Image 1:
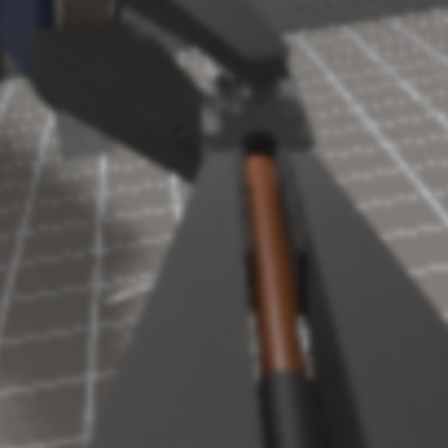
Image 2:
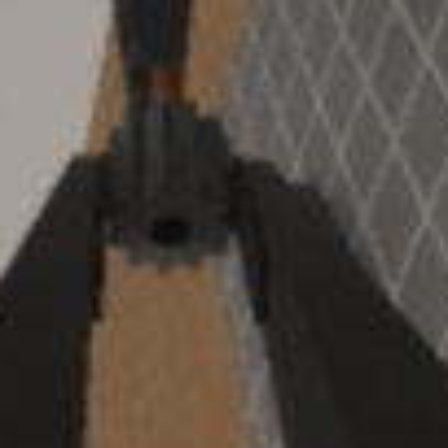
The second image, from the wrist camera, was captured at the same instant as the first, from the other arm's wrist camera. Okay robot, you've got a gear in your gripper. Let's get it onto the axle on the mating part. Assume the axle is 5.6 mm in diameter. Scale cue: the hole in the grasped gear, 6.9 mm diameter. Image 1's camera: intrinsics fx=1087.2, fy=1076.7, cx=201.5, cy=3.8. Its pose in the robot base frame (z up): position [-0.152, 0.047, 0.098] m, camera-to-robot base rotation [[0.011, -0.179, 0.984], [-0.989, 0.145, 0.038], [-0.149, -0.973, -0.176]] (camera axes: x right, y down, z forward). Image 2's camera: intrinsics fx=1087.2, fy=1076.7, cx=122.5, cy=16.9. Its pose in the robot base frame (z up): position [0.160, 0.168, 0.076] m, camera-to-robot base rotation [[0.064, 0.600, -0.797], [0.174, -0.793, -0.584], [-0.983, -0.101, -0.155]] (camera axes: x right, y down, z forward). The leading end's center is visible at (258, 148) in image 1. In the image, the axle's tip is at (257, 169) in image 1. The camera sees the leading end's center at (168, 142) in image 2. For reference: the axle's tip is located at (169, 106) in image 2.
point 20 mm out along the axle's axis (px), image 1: (252, 126)
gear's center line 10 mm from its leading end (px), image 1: (255, 127)
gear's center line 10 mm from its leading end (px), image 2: (169, 185)
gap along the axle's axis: 8.6 mm
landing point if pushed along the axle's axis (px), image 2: (167, 108)
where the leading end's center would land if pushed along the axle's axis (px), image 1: (260, 167)

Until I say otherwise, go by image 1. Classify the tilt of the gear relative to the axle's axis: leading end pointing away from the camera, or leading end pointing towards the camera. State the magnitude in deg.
0.4° away

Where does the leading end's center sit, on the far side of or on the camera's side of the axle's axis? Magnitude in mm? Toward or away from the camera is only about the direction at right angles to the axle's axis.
0.3 mm to the camera's side
